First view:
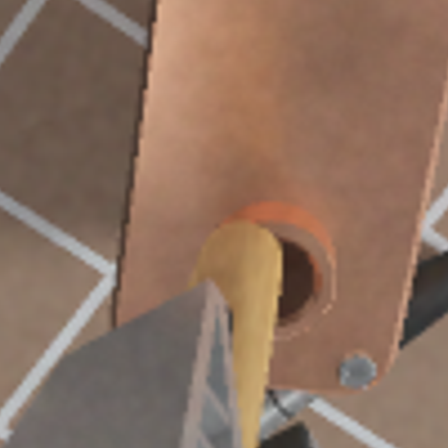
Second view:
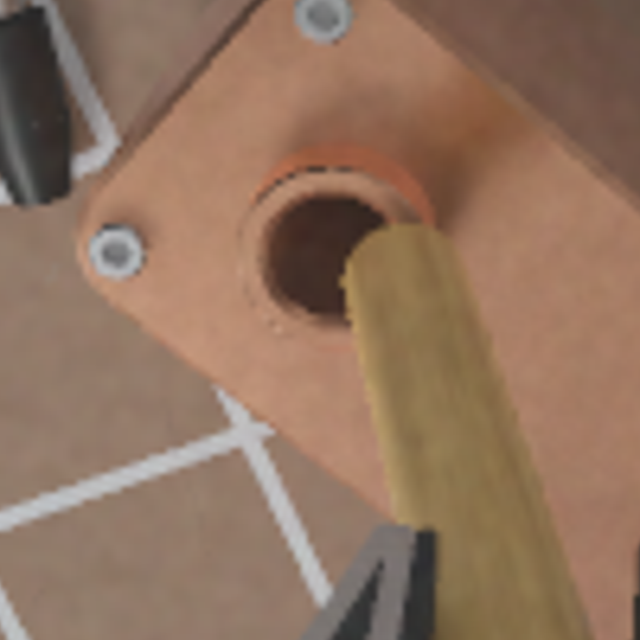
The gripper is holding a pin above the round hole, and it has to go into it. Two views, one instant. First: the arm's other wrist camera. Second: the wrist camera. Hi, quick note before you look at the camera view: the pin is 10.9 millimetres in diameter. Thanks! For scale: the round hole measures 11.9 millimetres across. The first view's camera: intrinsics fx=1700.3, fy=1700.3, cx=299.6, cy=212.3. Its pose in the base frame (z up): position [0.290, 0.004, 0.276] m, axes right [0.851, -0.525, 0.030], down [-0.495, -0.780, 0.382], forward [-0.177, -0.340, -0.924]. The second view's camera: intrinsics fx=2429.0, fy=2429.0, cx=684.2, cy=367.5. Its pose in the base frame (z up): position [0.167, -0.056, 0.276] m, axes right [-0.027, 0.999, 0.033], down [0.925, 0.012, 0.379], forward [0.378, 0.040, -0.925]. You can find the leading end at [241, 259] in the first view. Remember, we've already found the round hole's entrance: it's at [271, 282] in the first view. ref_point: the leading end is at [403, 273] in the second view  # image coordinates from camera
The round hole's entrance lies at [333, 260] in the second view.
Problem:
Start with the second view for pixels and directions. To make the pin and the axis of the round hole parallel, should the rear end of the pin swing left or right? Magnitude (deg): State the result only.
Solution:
11° left

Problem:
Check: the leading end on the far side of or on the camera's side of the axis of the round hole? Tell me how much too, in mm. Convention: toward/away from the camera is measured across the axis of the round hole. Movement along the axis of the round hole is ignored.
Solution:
2.1 mm to the camera's side

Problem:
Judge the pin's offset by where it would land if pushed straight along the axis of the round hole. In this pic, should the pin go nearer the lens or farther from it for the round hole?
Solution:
Farther
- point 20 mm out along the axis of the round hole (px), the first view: [273, 350]
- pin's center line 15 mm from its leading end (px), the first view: [234, 289]
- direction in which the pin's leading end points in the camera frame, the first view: [0.03, -0.21, 0.98]
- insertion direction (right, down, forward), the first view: [-0.03, -0.38, 0.92]
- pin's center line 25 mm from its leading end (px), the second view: [438, 394]
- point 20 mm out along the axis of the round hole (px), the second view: [309, 341]
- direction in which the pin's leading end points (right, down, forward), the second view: [-0.21, -0.42, 0.88]
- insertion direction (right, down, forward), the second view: [-0.03, -0.38, 0.92]
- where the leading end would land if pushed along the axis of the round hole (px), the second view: [407, 256]
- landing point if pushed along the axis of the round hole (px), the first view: [241, 245]
